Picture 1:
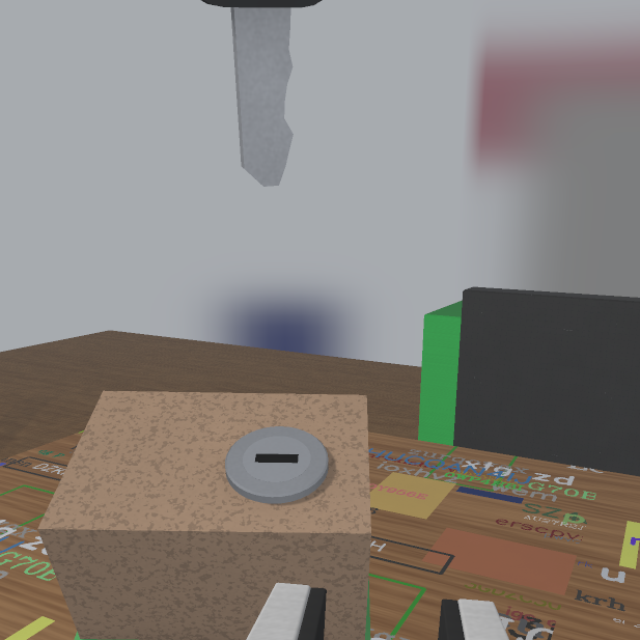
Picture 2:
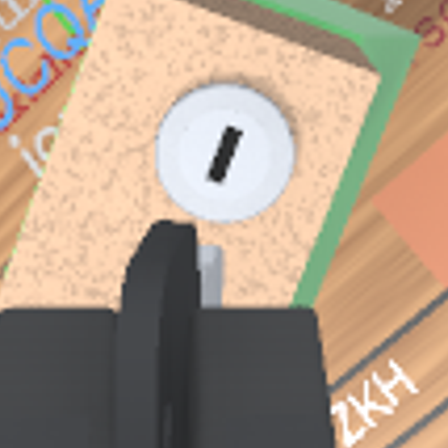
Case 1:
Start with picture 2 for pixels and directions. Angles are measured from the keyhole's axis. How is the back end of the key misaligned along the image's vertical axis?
Tilted up
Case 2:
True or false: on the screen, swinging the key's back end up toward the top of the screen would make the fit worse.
True
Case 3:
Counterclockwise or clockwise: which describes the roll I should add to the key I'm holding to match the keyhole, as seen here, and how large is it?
Clockwise, 21°.
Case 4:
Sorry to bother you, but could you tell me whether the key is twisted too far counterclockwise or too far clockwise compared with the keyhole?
Counterclockwise
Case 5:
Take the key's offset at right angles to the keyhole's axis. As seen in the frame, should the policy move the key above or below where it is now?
Below
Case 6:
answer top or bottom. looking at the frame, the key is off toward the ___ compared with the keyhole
top
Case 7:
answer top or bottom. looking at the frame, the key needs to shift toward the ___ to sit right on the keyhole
bottom
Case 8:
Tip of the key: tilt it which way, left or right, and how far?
7° to the left
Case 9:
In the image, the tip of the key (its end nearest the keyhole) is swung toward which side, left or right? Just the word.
right
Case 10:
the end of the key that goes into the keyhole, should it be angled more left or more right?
left
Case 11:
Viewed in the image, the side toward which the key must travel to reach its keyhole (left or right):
Right
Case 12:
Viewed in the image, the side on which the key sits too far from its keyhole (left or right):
Left
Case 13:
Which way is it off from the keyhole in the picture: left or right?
Left
